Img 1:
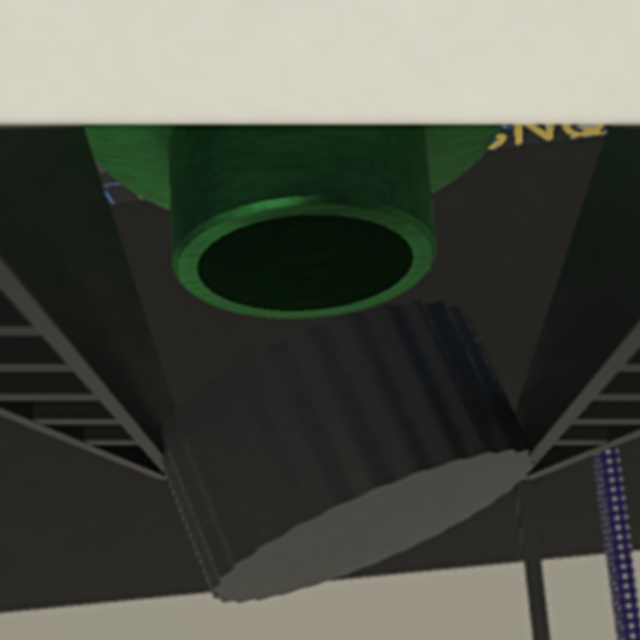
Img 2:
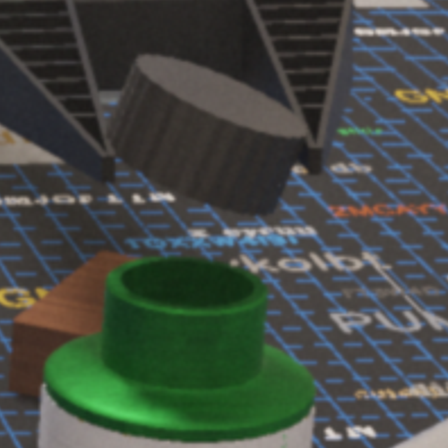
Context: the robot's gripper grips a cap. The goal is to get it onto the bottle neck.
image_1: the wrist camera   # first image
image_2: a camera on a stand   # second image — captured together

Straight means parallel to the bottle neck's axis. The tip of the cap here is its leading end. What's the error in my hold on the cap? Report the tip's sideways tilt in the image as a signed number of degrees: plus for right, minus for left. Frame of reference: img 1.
-19°
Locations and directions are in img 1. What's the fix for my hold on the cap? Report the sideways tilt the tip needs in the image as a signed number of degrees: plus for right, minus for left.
19°
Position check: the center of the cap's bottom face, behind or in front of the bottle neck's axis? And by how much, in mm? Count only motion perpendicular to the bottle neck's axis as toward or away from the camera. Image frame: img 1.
in front, 11 mm
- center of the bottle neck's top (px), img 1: x=305, y=267
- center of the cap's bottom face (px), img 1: x=315, y=392
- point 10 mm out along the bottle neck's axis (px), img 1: x=310, y=334
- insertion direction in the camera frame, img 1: [-0.07, -0.96, 0.26]
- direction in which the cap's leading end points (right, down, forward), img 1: [-0.39, -0.89, 0.23]
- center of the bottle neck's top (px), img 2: x=187, y=282
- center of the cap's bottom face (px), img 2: x=189, y=173
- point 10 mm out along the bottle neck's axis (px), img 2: x=190, y=239
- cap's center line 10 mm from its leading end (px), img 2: x=206, y=132
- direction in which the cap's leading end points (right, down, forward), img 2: [-0.39, 0.91, 0.17]
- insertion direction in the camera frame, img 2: [-0.08, 0.97, 0.23]
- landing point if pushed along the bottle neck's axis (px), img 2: x=182, y=266
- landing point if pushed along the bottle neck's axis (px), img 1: x=304, y=230
